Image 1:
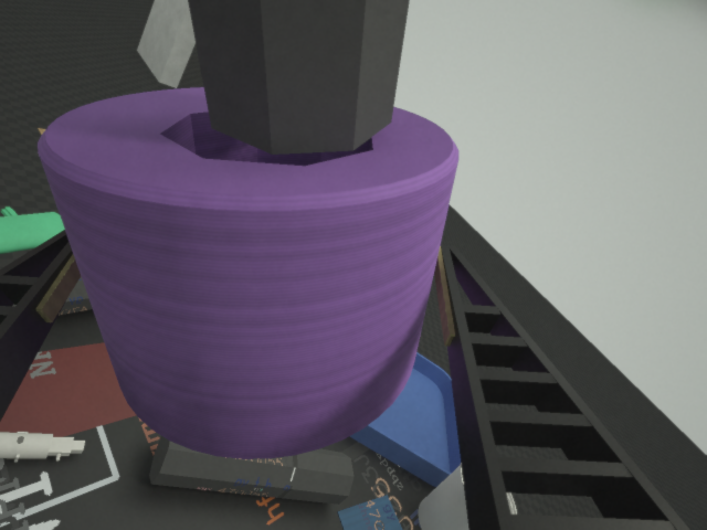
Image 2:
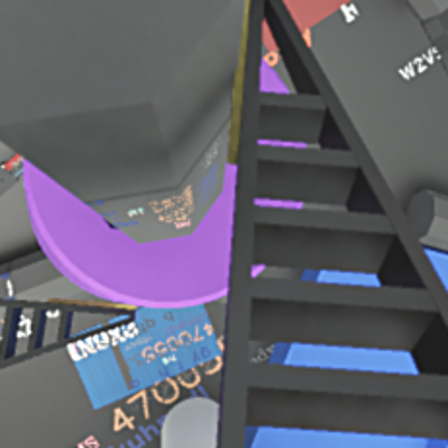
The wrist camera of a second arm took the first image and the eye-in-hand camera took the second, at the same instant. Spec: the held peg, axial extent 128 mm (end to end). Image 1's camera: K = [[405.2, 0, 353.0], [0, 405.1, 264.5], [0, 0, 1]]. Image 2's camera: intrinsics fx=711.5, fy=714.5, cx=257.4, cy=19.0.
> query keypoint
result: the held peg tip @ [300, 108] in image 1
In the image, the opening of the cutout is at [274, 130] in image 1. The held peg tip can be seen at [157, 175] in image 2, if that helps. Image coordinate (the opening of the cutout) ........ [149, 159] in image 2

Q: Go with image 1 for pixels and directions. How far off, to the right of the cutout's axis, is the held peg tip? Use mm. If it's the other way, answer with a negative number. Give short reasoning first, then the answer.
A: Tip at [300, 108], cutout at [274, 130]
Gap along the axis ≈ 3.8 mm
Pushed straight in, it lands at [300, 129]
Its miss has a component of 25.7 px to the right
Scale that way ≈ 5.41 px/mm
Offset = 25.7 / 5.41 = 4.8 mm
So: 4.8
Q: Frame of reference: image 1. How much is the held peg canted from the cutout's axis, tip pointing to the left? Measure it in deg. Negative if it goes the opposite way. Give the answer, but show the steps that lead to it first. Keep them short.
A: Tip at [300, 108]
10 mm back along its center line: [299, 50]
If it were straight, that would be at [300, 47]
The difference has a component of 1.7 px to the left
At about 5.97 px/mm, that's 1.7 / 5.97 = 0.3 mm
Its back end leans asin(0.3 / 10) = 2° that way, so its tip points to the right
So: -2
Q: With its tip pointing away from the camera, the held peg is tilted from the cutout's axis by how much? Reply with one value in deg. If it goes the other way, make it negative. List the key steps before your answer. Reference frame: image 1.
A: Tip at [300, 108]
10 mm back along its center line: [299, 50]
If it were straight, that would be at [300, 47]
The difference has a component of 1.4 px nearer to the camera
At about 0.63 px/mm, that's 1.4 / 0.63 = 2.2 mm
Its back end leans asin(2.2 / 10) = 13° that way, so its tip points further from the camera
So: 13
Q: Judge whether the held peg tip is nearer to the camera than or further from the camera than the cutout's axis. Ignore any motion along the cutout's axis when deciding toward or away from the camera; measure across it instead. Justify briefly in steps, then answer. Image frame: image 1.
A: Image 1: tip at [300, 108], cutout at [274, 130]
Image 2: tip at [157, 175], cutout at [149, 159]
Let g be the gap along the axis, d the offset away from image 1's camera, and s the offset to the right in image 1
s ≈ 4.7 mm
In image 1 it looks 4.0 mm out along the axis: 0.97 g + 0.26 d - 0.01 s = 4.0
In image 2 it looks 4.2 mm across the axis (right is positive): 0.73 d + 0.68 s = 4.2
Solving: g = 3.8 mm, d = 1.4 mm
So: further
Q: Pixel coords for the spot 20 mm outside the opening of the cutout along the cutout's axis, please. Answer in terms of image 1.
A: [271, 2]
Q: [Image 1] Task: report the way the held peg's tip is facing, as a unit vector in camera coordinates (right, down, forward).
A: [-0.08, 0.70, 0.71]
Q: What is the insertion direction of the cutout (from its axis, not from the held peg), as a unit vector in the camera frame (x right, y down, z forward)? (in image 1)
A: [-0.07, 0.84, 0.54]
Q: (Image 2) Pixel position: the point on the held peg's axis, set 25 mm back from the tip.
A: [149, 157]
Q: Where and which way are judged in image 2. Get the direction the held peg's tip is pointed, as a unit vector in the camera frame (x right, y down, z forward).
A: [-0.06, 0.36, 0.93]
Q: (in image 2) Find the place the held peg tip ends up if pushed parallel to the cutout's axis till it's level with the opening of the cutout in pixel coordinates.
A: [155, 177]
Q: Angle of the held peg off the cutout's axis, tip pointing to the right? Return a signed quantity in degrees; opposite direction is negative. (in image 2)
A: 13
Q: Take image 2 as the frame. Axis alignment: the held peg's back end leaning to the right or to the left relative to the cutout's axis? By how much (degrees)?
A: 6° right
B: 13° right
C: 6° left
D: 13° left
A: D
